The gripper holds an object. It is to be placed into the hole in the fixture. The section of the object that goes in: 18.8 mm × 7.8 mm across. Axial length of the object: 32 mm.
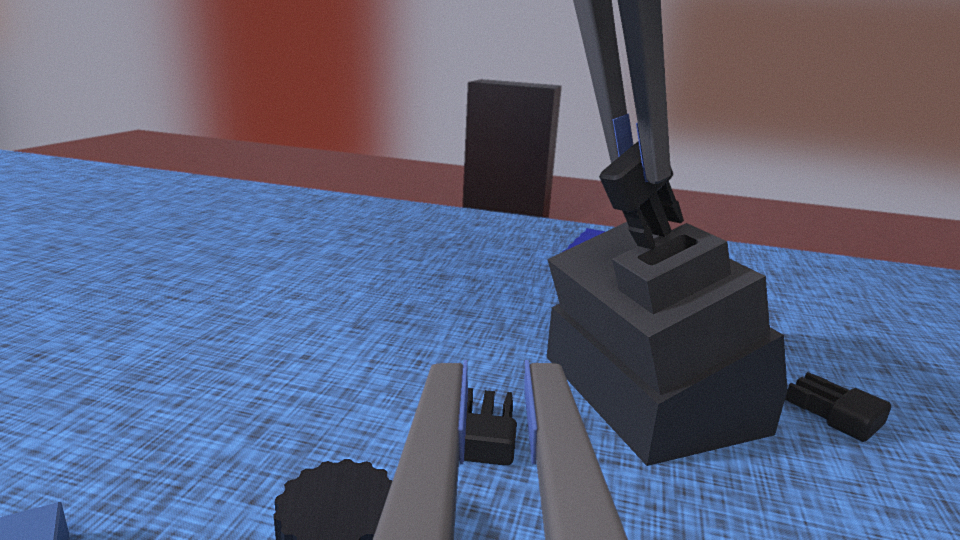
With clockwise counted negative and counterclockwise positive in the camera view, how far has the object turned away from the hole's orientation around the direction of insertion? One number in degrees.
+11.1°
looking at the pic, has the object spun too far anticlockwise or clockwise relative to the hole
anticlockwise
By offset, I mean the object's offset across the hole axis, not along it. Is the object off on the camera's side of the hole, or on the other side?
the other side
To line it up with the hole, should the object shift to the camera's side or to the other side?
the camera's side
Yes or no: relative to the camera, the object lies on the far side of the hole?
Yes
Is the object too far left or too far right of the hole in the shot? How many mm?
Left, 1 mm
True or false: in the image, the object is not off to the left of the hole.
False
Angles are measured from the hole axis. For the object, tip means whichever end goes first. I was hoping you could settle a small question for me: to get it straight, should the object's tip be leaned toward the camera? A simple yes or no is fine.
Yes
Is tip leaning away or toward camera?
away
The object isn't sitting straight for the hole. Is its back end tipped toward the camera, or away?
Toward
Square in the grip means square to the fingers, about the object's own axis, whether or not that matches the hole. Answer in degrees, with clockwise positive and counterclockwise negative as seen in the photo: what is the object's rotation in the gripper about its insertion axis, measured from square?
-6.9°
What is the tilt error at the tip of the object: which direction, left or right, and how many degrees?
Right, 10.2°
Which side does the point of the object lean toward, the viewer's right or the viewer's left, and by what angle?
The viewer's right, 10.2°
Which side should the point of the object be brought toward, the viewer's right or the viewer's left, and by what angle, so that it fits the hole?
The viewer's left, 10.2°
